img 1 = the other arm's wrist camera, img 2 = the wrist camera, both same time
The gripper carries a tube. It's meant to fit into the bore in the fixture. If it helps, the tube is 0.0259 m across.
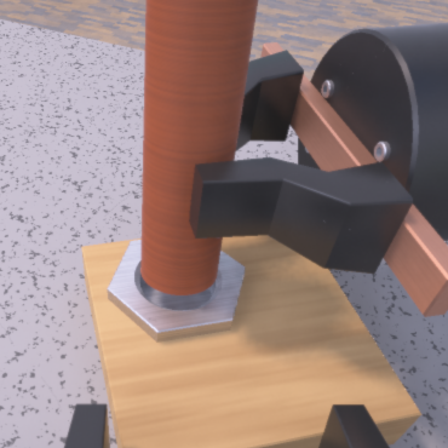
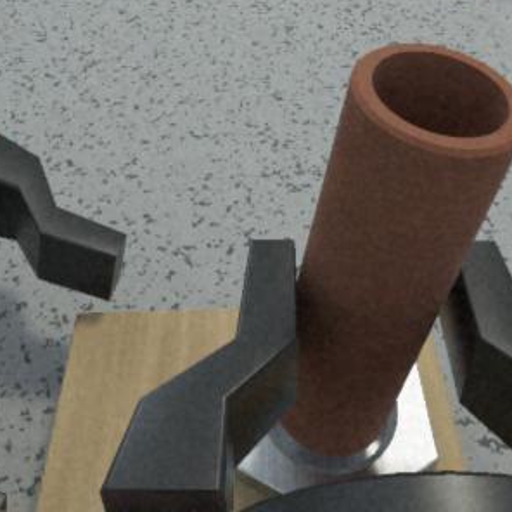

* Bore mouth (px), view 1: (178, 277)
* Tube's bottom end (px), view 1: (178, 270)
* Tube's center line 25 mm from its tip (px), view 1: (184, 205)
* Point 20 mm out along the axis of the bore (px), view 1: (182, 233)
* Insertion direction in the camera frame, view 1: [-0.01, 0.65, 0.76]
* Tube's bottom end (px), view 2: (329, 395)
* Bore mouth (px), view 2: (328, 403)
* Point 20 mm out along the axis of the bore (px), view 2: (333, 350)
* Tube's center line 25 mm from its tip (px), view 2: (353, 328)
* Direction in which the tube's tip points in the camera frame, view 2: [-0.12, 0.78, 0.61]
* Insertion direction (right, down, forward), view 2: [0.01, 0.80, 0.60]
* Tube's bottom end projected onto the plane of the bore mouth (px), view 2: (328, 403)
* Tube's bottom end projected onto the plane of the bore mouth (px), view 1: (178, 277)
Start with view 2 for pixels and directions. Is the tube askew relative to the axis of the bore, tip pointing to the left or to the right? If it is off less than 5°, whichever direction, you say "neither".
Left
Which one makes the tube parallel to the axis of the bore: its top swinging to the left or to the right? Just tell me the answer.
Left
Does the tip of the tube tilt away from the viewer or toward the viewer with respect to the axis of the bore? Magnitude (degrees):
0°
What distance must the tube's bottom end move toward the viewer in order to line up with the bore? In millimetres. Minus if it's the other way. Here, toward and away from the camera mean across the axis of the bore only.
0.0
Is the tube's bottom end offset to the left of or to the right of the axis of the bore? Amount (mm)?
0.1 mm left
